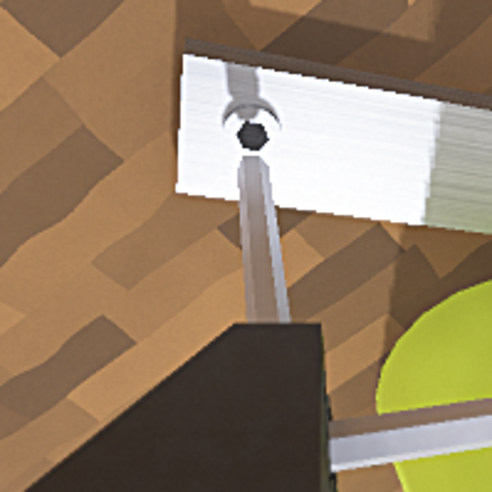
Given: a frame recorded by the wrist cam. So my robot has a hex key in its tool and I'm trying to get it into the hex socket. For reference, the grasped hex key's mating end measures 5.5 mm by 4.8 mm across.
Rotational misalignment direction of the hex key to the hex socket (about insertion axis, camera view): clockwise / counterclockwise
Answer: counterclockwise
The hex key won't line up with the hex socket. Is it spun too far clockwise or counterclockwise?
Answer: It's spun 14° too far counterclockwise.
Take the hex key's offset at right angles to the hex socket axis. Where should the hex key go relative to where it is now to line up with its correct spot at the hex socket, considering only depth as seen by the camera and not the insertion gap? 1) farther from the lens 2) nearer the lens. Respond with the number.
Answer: 2
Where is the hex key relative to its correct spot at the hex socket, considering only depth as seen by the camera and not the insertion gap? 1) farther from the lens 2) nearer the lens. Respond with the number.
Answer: 1
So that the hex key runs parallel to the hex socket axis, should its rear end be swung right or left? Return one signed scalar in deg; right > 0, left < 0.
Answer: -2
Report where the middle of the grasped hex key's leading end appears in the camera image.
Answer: [252, 167]
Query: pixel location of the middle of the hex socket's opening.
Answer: [252, 136]
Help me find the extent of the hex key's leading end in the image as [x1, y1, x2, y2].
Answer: [237, 153, 268, 180]
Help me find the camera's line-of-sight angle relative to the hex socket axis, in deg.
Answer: 23°
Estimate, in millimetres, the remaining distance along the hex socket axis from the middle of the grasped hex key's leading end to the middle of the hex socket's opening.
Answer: 8.2 mm
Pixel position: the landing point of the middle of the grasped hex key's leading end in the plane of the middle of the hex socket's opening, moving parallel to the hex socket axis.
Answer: [252, 147]
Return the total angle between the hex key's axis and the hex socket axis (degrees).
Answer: 2°
